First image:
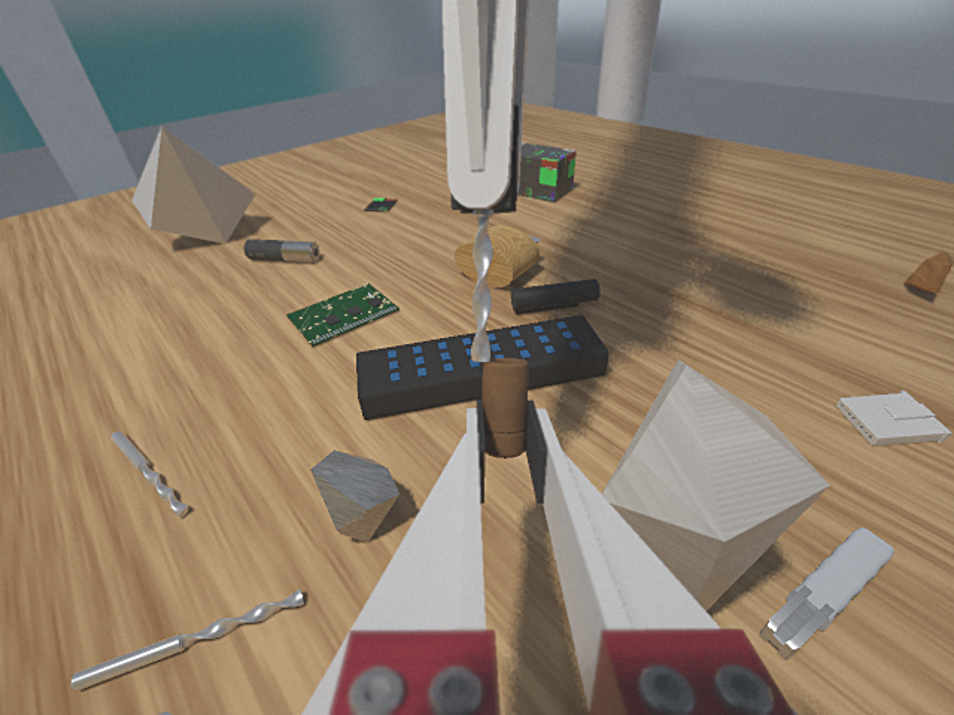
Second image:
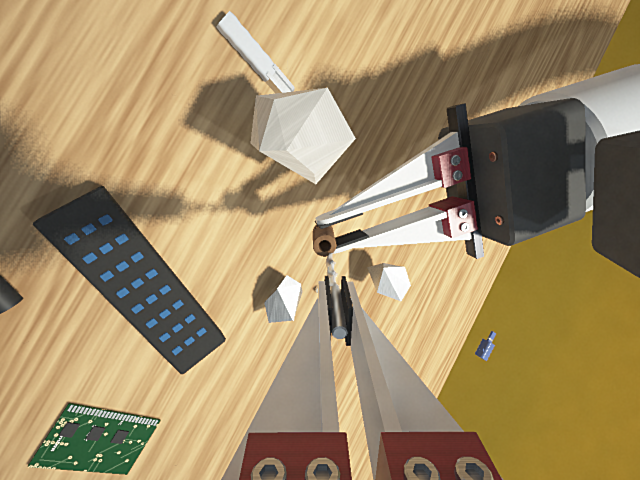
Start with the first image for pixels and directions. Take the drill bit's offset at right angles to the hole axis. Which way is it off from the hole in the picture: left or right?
Left
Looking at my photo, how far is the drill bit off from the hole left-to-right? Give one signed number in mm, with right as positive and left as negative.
-6.3 mm
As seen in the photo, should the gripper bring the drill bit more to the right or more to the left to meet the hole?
It should bring it more to the right.
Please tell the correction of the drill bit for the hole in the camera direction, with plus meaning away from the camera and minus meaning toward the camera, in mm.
+1.4 mm
